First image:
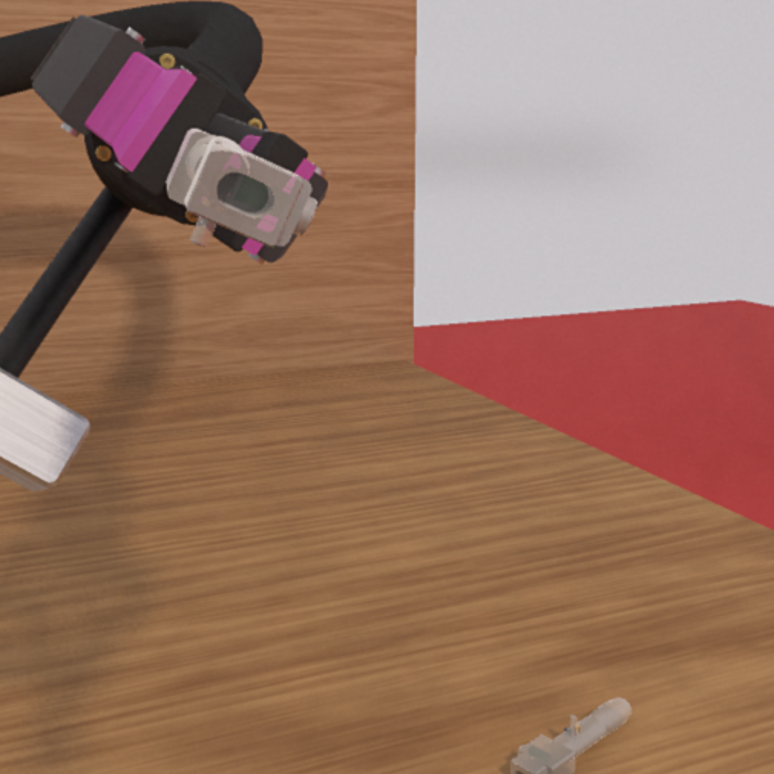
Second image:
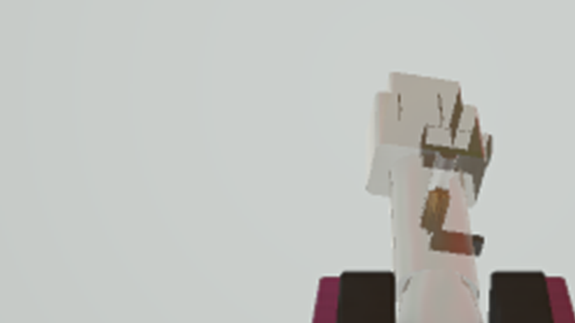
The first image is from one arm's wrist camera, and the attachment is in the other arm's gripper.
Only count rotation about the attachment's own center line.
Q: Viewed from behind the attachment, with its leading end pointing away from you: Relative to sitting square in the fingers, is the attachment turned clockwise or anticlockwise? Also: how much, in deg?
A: clockwise, 11°
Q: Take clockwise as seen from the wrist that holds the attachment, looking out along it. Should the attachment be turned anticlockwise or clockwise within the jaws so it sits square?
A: anticlockwise
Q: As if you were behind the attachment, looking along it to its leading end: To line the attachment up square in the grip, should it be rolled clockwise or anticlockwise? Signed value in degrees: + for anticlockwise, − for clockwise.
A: 11
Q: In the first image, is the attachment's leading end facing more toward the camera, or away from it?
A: toward
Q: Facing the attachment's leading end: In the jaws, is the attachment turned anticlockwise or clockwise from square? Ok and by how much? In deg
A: anticlockwise, 11°
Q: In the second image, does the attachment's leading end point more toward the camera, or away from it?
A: away
